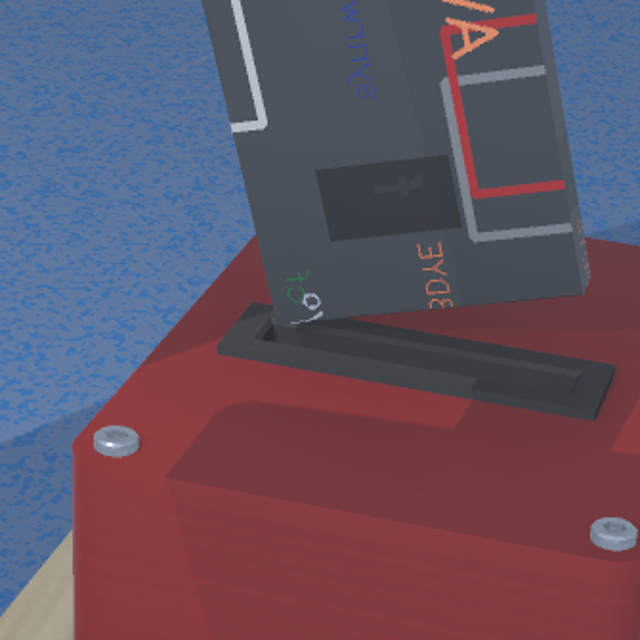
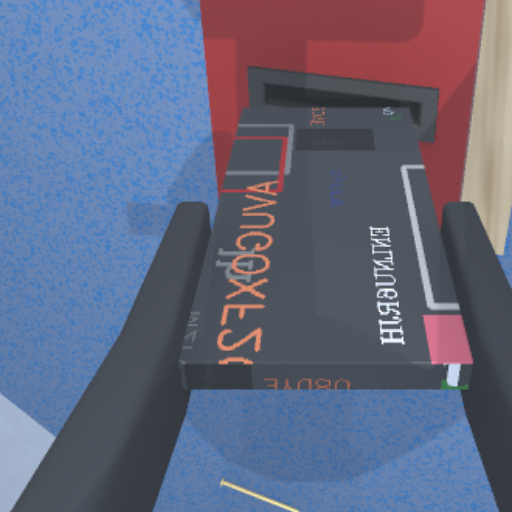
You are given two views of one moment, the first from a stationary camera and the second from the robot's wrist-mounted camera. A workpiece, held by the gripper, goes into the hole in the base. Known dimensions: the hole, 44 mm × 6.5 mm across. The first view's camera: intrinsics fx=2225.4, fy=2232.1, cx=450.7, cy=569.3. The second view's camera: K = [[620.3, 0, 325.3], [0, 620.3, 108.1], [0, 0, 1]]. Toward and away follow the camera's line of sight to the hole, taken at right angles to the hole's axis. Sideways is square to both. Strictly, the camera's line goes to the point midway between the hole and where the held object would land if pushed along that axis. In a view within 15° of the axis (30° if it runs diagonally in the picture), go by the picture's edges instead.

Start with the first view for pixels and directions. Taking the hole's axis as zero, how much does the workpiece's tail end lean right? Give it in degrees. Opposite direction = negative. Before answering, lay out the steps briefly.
Leading end at [432, 302]
30 mm back along its center line: [389, 87]
If it were straight, that would be at [449, 89]
The difference has a component of 60.5 px left
At about 7.66 px/mm, that's 60.5 / 7.66 = 7.9 mm
Its tail end leans asin(7.9 / 30) = 15° that way, so its leading end points right
Final answer: -15

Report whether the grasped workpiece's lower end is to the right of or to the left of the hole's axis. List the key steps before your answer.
Leading end at [432, 302], hole at [418, 355]
Gap along the axis ≈ 8.2 mm
Pushed straight in, it lands at [428, 356]
Its miss has a component of 10.2 px right
Scale that way ≈ 7.21 px/mm
Offset = 10.2 / 7.21 = 1.4 mm
Final answer: Right

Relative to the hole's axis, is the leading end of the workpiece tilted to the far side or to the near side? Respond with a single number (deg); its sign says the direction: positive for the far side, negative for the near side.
-4

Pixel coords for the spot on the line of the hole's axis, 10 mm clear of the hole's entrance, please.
[423, 288]

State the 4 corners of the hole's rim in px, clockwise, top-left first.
[273, 319], [577, 372], [568, 391], [259, 337]

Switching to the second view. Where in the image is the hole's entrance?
[338, 104]

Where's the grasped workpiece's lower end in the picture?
[325, 117]

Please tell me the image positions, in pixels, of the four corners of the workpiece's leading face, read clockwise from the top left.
[242, 107], [409, 107], [407, 127], [243, 127]

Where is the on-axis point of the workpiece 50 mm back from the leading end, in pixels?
[325, 243]

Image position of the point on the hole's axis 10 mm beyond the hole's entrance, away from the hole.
[329, 121]

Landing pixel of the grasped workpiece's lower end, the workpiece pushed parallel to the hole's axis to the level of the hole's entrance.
[333, 104]
